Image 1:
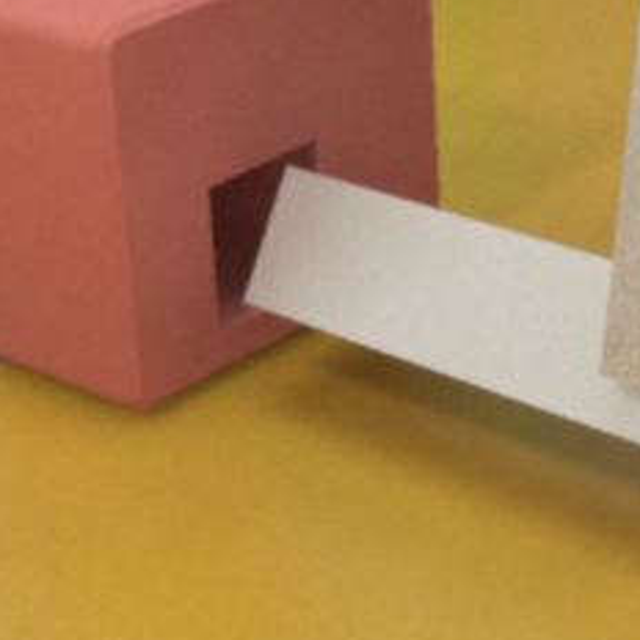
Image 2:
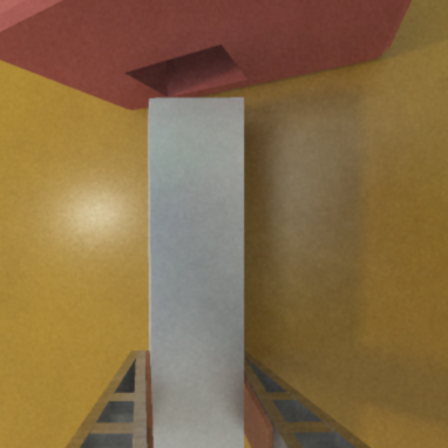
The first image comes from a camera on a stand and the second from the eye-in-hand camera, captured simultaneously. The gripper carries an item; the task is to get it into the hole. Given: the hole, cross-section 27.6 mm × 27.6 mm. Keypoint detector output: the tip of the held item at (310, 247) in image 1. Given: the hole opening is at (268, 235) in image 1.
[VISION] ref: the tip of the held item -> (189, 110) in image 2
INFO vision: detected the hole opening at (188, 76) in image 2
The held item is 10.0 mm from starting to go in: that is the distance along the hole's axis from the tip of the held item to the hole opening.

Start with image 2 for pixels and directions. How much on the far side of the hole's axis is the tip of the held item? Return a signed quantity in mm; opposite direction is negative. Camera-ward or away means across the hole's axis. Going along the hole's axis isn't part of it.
-0.2
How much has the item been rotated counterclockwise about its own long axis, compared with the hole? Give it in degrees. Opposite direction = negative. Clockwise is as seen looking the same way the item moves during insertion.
-31
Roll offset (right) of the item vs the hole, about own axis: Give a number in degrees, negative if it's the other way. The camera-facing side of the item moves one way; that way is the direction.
31
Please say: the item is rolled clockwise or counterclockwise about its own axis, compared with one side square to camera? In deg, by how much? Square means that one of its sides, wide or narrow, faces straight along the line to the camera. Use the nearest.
9° clockwise
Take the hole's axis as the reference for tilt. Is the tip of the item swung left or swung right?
It's swung right.
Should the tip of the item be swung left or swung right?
It should be swung left.
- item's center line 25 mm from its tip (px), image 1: (421, 283)
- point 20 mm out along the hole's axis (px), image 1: (355, 262)
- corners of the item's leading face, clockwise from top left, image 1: (287, 165), (374, 195), (332, 326), (243, 301)
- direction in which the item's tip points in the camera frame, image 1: [-0.65, -0.21, 0.73]
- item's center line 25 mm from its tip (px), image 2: (189, 194)
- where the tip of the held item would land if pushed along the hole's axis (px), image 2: (188, 76)
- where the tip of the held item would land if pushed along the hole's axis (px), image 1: (267, 234)
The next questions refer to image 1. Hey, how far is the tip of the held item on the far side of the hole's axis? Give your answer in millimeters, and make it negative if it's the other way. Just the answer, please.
-0.3
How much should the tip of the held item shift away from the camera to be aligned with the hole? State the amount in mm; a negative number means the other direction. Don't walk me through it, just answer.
0.3
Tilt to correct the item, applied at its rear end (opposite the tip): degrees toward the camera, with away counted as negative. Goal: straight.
-2°
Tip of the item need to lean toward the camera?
Yes
